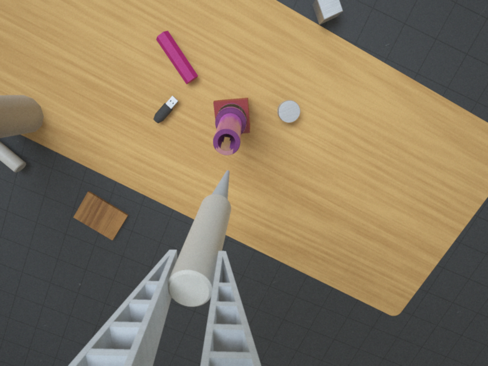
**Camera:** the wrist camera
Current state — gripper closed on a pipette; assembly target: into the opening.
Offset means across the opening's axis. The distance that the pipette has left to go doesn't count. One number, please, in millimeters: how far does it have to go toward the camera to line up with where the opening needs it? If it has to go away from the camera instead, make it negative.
+18.8 mm

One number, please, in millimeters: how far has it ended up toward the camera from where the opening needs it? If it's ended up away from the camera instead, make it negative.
-18.8 mm

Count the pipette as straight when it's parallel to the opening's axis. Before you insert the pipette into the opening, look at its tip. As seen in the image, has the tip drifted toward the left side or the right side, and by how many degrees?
The right side, 3.4 degrees

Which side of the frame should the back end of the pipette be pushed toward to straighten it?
Right

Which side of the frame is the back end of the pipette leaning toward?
Left

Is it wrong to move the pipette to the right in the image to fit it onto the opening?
Yes

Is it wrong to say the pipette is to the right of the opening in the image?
No

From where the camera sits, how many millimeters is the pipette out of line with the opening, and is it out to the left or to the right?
4.3 mm, to the right
